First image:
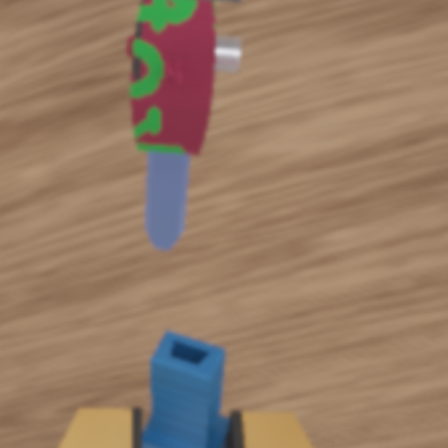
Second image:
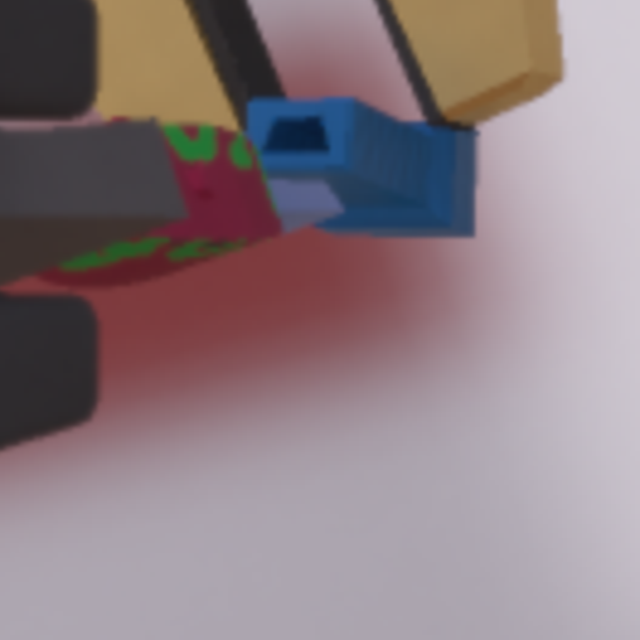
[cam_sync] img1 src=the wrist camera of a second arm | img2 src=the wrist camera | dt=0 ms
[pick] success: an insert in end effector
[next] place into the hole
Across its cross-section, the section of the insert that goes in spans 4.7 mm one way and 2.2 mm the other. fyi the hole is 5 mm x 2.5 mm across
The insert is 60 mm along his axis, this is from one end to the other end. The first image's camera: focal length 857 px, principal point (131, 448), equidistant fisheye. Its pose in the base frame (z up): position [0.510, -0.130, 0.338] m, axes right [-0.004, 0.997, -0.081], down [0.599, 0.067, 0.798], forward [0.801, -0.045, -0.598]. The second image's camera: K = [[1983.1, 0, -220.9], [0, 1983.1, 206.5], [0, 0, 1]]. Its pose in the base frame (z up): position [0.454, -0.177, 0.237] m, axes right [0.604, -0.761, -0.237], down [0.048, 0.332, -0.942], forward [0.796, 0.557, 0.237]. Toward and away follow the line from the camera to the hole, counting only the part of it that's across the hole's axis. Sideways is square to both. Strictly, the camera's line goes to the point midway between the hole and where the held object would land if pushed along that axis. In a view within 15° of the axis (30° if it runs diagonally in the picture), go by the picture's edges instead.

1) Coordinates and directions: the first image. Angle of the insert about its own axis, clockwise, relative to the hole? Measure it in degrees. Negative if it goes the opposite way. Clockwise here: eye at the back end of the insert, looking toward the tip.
-19.1

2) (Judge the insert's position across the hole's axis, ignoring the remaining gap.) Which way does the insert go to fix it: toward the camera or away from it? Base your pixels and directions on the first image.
Toward the camera, 8 mm.

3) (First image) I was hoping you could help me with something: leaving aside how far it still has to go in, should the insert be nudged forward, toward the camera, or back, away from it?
forward

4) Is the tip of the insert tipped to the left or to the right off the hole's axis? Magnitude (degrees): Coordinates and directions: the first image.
Left, 3.4°

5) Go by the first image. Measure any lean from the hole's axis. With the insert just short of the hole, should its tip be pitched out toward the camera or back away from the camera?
Back away from the camera

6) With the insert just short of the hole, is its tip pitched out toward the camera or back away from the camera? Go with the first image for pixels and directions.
Out toward the camera

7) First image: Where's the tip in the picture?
(162, 246)

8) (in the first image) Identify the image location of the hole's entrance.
(187, 352)

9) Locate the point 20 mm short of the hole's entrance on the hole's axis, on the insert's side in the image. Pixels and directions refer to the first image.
(190, 235)

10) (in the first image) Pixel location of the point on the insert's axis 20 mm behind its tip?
(172, 98)

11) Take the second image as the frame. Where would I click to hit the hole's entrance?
(296, 134)

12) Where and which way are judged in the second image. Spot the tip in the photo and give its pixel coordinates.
(318, 206)

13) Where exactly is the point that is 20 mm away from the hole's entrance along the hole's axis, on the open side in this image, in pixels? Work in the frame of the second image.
(171, 78)

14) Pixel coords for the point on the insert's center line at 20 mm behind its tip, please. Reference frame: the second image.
(179, 206)

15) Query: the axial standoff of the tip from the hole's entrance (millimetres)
10 mm

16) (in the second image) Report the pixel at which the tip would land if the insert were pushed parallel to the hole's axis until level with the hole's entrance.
(374, 228)

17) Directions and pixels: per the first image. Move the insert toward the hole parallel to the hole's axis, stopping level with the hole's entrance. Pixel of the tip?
(163, 301)
